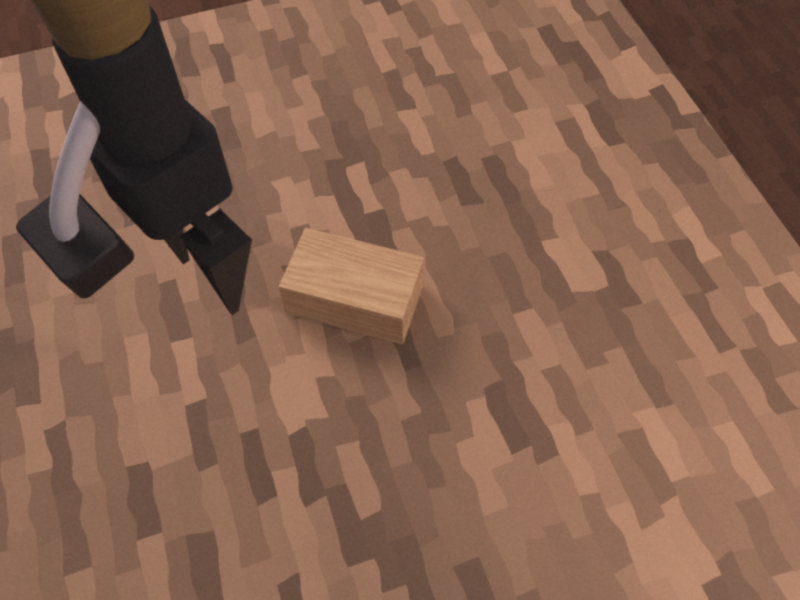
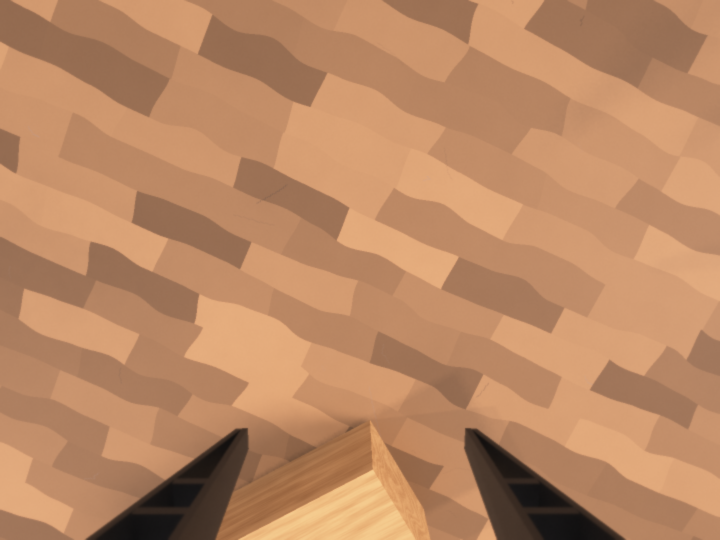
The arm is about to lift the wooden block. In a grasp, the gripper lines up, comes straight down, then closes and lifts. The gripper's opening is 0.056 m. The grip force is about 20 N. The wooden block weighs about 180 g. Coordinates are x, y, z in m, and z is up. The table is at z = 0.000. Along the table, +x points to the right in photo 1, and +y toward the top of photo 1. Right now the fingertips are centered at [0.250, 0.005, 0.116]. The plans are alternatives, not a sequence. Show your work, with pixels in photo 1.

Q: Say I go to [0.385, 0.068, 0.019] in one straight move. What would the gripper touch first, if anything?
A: Path of the gripper's tip: [209, 286] to [399, 283]
Height above the table: 0.116 m to 0.019 m
After 0.131 m, a finger hits the wooden block at [331, 265].
Answer: The wooden block

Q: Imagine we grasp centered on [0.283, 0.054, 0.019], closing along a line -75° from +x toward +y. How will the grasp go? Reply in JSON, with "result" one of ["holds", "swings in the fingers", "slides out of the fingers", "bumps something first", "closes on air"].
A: Open fingertips: [273, 270] and [285, 325]
Their height above the table: 0.019 m
Way in: clear.
The fingers overlap it by 0.025 m from their tips.
They meet a corner or a slope.
That's too steep for friction to hold.
Answer: {"result": "slides out of the fingers"}
